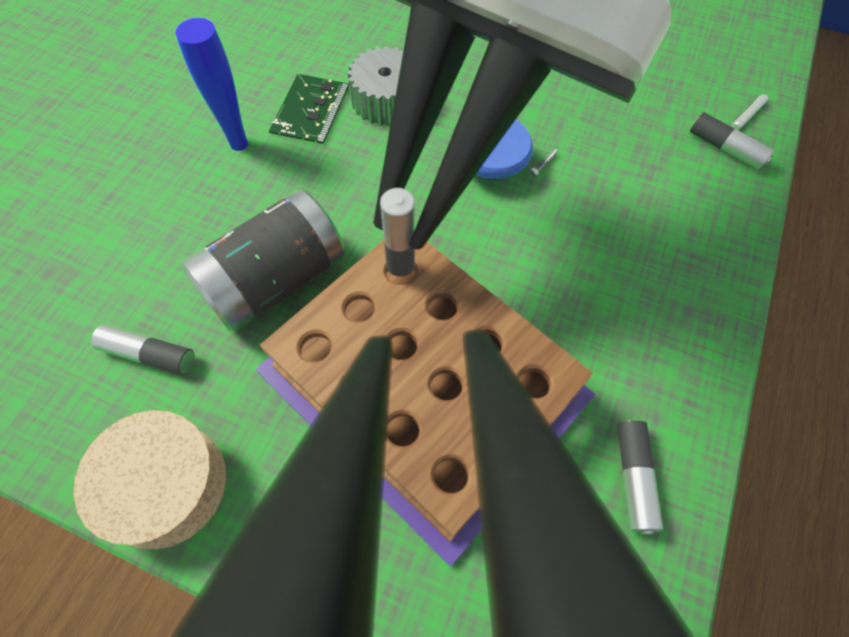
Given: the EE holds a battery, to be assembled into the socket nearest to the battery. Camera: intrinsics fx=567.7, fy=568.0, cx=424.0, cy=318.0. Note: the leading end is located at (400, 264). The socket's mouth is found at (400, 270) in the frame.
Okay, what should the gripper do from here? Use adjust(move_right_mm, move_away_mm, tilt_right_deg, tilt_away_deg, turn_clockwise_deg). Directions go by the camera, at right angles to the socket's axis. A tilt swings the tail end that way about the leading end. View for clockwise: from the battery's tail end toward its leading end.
adjust(-0.1, 0.0, 0, 0, 0)

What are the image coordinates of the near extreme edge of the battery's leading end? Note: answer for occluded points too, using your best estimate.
(401, 277)

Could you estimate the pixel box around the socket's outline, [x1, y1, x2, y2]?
[385, 257, 415, 283]

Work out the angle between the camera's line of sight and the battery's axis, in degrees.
32°

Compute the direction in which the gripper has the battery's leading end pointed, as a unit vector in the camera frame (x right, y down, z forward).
[-0.01, 0.45, 0.89]

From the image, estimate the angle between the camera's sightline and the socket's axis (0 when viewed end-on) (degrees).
31°

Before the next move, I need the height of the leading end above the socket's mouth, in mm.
5.2 mm

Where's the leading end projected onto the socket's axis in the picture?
(400, 264)

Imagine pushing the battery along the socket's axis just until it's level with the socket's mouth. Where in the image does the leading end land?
(400, 270)
